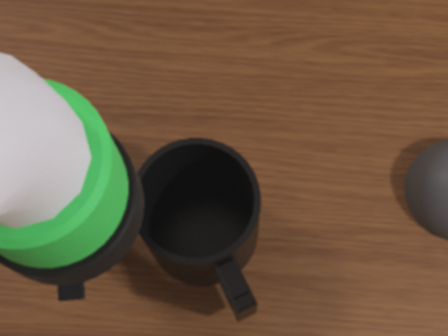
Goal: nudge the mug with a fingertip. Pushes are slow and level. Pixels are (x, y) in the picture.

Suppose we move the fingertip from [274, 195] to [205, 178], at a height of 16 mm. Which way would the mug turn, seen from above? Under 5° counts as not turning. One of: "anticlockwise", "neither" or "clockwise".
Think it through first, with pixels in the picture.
In the picture, it goes mostly left.
The center of mass is at [204, 228]. Projected to the push's height, it's at [206, 235].
The push's line passes above the center of mass.
Pushing left, above the center of mass, turns it counterclockwise.
Answer: anticlockwise
